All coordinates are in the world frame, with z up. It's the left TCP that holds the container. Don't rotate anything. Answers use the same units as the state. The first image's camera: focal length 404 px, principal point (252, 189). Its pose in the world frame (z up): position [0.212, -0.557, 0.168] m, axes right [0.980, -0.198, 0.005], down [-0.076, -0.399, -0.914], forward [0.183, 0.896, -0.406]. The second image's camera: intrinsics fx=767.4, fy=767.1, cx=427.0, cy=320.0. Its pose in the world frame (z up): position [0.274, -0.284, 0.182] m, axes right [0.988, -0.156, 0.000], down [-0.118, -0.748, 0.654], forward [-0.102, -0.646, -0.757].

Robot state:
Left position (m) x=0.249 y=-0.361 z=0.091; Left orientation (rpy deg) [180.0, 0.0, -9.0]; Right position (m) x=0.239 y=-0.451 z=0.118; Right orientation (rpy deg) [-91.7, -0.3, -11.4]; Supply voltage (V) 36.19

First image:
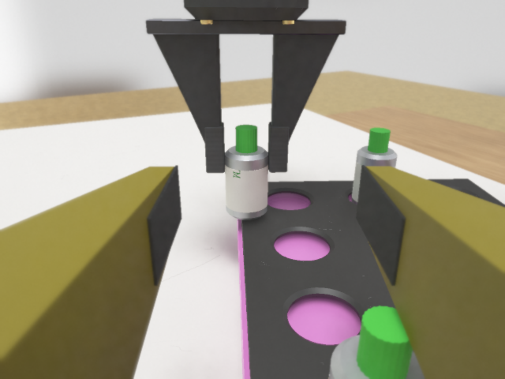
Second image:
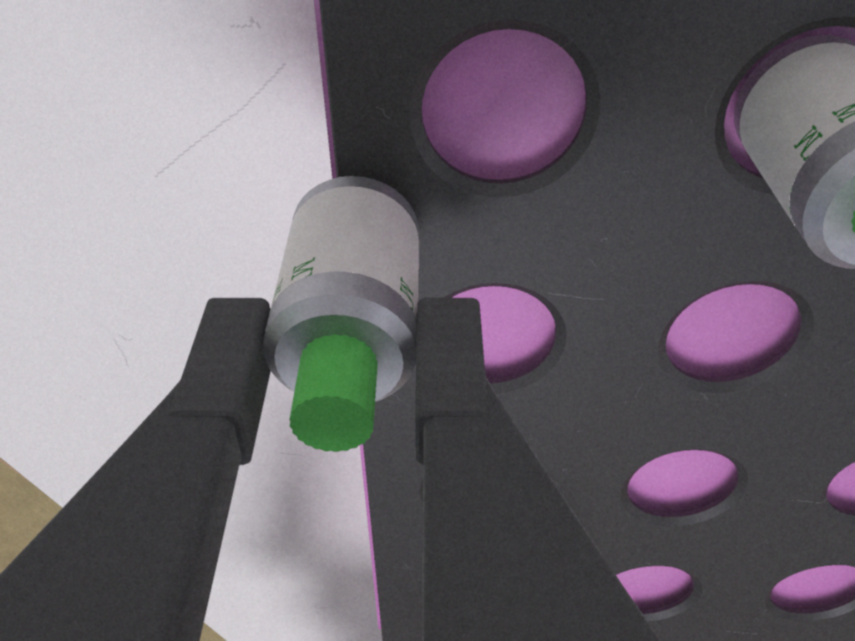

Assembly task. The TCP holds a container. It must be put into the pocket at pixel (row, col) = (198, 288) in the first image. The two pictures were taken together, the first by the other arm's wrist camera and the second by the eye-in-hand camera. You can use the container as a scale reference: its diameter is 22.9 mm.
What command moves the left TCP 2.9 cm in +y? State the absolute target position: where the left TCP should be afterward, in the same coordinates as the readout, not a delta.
x=0.249 y=-0.332 z=0.091
